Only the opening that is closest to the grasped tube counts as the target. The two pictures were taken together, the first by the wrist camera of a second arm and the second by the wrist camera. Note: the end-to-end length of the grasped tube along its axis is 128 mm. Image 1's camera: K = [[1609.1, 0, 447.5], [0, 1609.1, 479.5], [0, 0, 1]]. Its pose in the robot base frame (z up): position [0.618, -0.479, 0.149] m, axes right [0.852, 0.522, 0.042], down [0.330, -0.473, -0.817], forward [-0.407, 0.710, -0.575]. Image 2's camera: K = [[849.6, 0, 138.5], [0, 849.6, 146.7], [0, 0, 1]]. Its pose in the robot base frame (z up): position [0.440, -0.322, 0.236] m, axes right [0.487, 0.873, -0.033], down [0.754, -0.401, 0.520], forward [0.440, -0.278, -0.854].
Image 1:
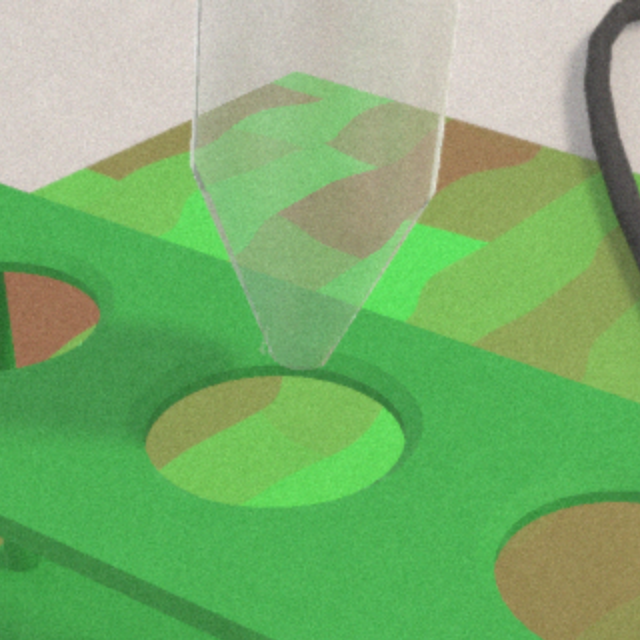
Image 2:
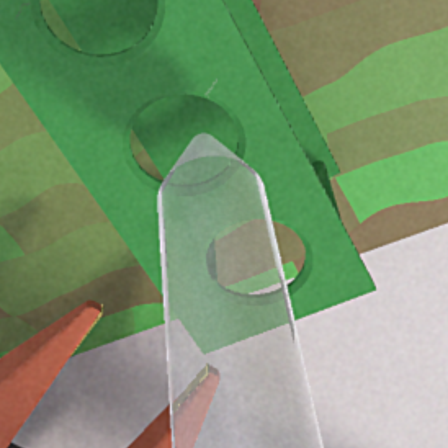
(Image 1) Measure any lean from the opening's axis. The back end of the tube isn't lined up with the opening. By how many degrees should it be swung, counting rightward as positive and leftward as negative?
-4°

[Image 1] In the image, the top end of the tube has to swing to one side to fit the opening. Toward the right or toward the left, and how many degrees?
Toward the left, 4°

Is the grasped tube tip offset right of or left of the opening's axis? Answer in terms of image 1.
Right

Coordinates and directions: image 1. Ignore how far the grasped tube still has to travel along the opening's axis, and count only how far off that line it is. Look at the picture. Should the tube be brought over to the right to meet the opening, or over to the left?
left

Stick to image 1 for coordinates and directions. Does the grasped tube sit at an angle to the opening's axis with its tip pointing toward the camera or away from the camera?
Away

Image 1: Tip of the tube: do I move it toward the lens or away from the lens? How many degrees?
Toward the lens, 2°

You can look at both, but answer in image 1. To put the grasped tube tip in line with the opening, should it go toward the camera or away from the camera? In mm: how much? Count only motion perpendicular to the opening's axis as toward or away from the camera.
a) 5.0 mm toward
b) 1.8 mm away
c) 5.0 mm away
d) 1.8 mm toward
a

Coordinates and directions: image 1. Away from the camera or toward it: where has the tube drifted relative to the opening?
Away from it

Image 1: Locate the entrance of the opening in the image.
[275, 420]

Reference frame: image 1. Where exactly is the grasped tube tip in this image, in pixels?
[299, 354]

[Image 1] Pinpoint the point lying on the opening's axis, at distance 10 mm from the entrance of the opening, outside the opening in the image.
[273, 334]

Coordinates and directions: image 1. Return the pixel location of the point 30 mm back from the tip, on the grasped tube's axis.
[322, 77]

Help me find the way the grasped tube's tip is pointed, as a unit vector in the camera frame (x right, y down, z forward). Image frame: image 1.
[-0.12, 0.79, 0.60]

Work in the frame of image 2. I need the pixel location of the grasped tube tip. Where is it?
[203, 143]

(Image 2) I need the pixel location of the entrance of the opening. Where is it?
[183, 145]

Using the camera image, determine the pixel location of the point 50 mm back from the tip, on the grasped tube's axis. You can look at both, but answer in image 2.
[225, 298]

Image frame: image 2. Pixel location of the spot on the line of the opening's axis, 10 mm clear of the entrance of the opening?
[184, 167]

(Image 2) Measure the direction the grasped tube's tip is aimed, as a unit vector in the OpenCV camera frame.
[-0.02, -0.58, 0.82]

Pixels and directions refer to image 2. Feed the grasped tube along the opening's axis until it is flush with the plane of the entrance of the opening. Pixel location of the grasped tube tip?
[202, 133]

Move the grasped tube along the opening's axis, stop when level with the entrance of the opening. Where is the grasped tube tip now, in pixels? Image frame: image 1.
[300, 394]
